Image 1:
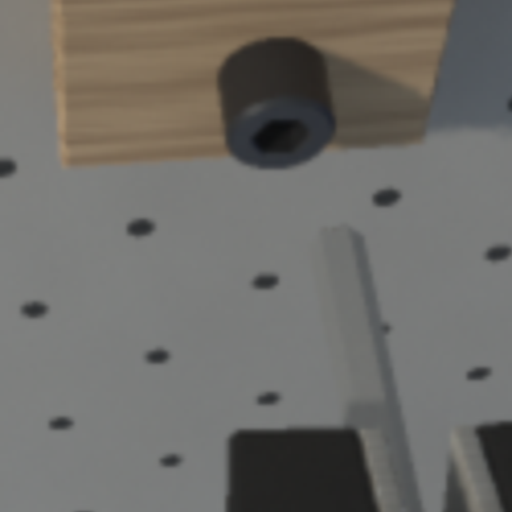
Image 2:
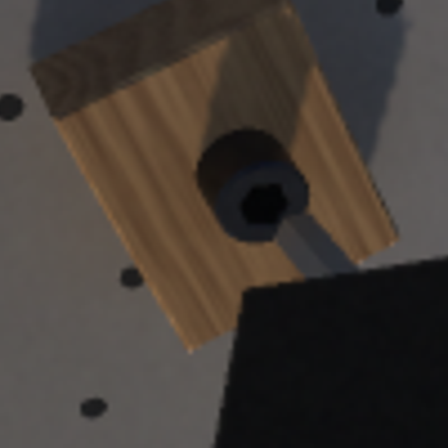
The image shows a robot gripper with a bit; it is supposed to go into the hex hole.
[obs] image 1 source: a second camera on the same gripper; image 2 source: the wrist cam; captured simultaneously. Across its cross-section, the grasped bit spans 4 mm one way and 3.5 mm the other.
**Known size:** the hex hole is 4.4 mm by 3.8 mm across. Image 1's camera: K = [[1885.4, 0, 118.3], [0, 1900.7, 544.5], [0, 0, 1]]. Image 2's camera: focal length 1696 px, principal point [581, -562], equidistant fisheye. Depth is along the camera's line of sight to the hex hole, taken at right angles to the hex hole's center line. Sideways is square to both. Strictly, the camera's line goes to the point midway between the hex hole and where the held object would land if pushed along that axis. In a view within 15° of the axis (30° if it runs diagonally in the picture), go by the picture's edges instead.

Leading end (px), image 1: [334, 238]
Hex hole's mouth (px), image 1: [281, 138]
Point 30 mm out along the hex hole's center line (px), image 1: [337, 507]
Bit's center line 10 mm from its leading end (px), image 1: [361, 363]
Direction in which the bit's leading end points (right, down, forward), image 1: [-0.14, -0.91, 0.38]
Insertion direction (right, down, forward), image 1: [-0.09, -0.90, 0.44]
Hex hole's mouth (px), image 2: [265, 205]
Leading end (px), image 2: [297, 232]
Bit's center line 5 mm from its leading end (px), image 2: [323, 263]
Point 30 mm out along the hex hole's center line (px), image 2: [417, 428]
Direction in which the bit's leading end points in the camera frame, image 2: [-0.52, -0.07, 0.85]
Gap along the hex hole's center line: 8.5 mm
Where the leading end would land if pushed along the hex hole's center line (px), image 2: [259, 176]
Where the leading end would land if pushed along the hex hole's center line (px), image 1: [319, 141]
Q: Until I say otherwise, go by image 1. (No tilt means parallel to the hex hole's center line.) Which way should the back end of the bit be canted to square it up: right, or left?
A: It should be canted left.
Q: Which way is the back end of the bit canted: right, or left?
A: It's canted right.
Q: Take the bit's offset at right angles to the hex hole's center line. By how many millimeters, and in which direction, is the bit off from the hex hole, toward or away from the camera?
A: 1.2 mm away from the camera
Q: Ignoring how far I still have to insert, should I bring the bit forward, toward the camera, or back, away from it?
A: I should bring it forward.
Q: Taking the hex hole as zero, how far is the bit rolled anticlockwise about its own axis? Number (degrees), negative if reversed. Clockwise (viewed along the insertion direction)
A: 10.0
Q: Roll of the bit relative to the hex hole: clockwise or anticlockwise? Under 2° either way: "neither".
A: Anticlockwise
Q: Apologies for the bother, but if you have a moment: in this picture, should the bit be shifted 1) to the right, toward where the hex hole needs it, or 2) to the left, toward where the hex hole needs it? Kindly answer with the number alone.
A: 2
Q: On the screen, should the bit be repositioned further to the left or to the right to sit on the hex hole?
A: It should be repositioned further to the left.
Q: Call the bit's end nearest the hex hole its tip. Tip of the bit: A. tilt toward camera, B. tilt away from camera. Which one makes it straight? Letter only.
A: B
